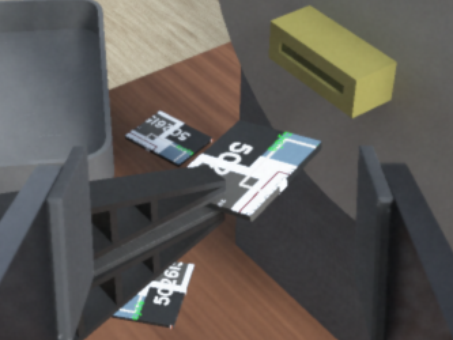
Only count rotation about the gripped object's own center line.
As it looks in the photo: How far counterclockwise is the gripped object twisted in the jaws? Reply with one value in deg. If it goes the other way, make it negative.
+9.3
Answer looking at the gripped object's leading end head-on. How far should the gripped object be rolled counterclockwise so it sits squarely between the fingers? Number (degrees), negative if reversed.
+9.3
